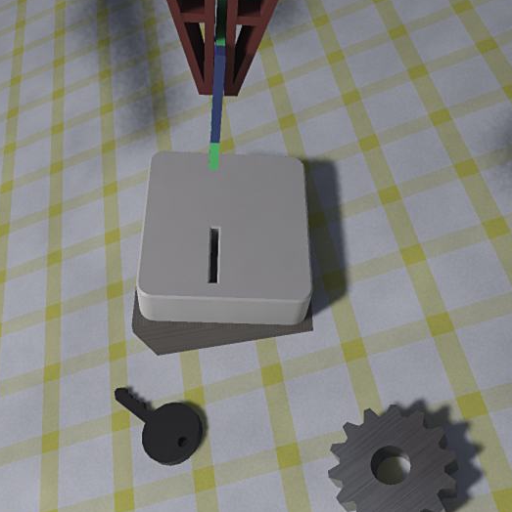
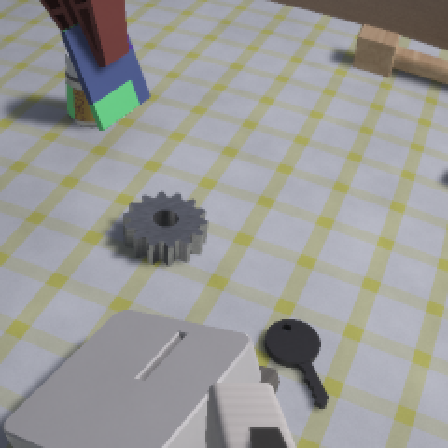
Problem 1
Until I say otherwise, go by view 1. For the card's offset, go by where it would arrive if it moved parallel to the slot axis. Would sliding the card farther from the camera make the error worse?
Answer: No
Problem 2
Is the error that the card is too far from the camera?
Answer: No
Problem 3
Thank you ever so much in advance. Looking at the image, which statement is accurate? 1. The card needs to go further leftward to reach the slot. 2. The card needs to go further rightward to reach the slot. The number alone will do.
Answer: 2
